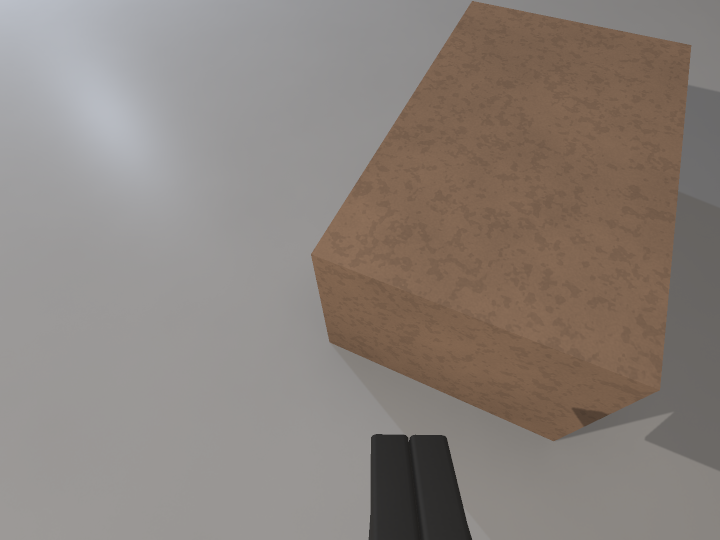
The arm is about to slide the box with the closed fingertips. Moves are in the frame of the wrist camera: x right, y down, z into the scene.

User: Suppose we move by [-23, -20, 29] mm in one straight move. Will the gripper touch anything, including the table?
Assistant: No

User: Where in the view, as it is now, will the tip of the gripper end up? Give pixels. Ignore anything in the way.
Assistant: [327, 364]

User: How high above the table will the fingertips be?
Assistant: 56 mm

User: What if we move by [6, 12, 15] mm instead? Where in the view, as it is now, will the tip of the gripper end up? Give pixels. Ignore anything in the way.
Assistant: [423, 482]

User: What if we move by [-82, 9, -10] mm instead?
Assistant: [68, 523]
